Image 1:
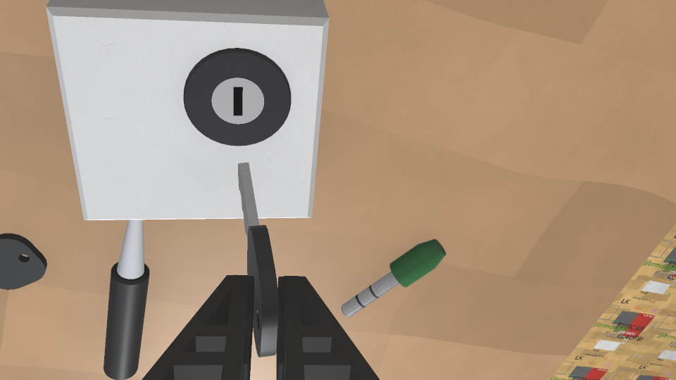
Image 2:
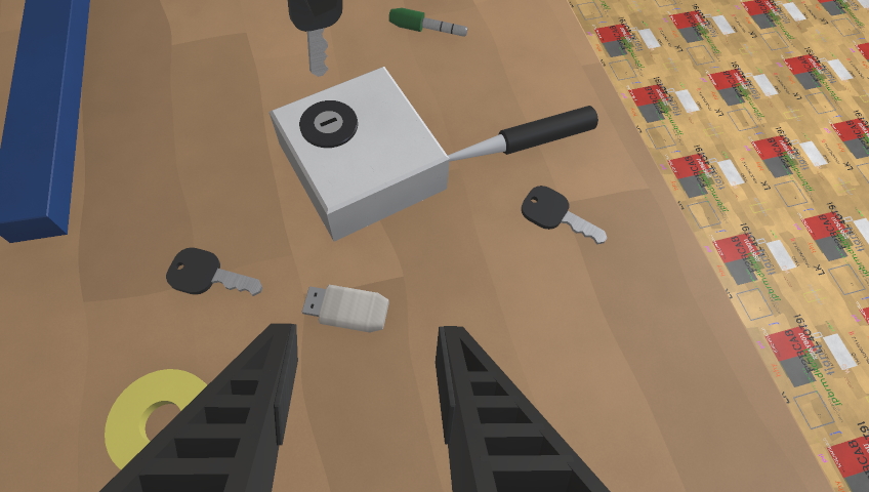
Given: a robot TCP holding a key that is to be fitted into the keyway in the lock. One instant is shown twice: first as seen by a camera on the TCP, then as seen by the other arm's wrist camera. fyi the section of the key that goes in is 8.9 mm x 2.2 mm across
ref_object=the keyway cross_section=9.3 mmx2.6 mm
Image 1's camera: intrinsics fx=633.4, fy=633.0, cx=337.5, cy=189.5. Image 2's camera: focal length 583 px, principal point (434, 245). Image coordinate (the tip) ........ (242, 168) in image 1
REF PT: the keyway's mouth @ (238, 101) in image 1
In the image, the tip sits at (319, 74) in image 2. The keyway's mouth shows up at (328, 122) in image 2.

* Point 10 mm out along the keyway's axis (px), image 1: (238, 118)
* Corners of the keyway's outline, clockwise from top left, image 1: (233, 86), (242, 86), (242, 115), (233, 115)
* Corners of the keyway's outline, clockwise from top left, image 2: (319, 123), (335, 117), (337, 120), (321, 127)
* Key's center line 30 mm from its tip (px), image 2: (316, 18)
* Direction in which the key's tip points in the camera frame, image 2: [-0.11, 0.59, 0.80]
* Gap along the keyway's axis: 33.6 mm
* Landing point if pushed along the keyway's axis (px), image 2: (328, 120)
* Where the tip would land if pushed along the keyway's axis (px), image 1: (240, 102)
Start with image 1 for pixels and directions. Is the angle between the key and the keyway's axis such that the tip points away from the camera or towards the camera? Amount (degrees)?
Towards, 9°
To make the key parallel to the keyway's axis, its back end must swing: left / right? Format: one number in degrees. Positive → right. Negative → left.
-5
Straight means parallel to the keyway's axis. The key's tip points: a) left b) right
a
